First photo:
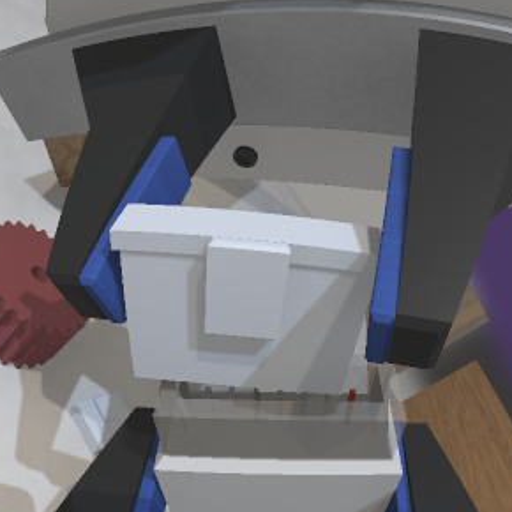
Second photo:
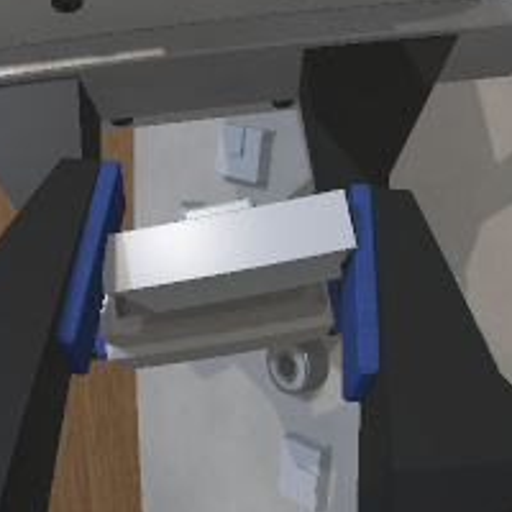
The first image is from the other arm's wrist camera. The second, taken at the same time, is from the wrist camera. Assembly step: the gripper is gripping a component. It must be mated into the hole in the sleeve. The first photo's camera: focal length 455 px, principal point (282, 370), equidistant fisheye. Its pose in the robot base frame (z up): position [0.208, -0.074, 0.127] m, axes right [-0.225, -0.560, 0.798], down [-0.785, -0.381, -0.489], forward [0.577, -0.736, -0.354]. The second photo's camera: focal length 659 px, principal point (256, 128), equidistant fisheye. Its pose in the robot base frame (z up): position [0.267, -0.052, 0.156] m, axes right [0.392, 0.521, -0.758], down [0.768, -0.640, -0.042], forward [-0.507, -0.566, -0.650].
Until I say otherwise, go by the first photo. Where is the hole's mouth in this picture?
(280, 381)
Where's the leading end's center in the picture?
(238, 371)
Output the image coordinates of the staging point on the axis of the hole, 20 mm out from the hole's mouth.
(286, 233)
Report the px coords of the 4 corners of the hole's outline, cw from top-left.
(183, 362), (377, 366), (384, 402), (176, 398)
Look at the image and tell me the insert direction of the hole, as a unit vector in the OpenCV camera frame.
[-0.03, 0.70, 0.72]
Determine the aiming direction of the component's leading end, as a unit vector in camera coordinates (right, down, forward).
[-0.12, 0.71, 0.69]
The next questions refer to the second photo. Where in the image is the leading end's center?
(245, 275)
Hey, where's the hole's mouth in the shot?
(207, 282)
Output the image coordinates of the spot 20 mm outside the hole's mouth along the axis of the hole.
(190, 240)
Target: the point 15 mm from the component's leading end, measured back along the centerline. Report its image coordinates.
(228, 251)
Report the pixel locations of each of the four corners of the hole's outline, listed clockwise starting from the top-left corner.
(111, 273), (296, 243), (305, 288), (116, 318)
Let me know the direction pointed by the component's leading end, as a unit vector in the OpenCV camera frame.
[0.10, 0.38, 0.92]
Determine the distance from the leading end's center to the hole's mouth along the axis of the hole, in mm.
1.4 mm
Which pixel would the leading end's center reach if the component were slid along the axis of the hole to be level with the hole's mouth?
(246, 277)
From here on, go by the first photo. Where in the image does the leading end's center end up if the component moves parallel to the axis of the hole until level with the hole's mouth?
(239, 379)
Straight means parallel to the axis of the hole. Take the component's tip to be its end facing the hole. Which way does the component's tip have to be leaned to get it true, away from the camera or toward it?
Away
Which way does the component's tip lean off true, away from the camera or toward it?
Toward
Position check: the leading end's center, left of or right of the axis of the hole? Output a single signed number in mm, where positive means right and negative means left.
-5.0
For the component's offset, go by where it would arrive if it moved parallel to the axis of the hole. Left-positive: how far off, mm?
5.0 mm
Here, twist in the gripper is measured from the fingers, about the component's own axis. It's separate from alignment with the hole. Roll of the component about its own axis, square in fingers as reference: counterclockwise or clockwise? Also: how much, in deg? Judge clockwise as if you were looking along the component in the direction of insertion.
counterclockwise, 15 degrees
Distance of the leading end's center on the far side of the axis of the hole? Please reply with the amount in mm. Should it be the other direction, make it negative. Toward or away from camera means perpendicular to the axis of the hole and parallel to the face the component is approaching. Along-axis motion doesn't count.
0.5
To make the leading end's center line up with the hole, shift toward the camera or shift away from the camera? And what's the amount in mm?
toward, 0.5 mm
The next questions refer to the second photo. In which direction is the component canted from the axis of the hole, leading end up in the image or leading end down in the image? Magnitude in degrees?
up, 3 degrees
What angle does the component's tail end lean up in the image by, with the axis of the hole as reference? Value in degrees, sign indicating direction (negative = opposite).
-3
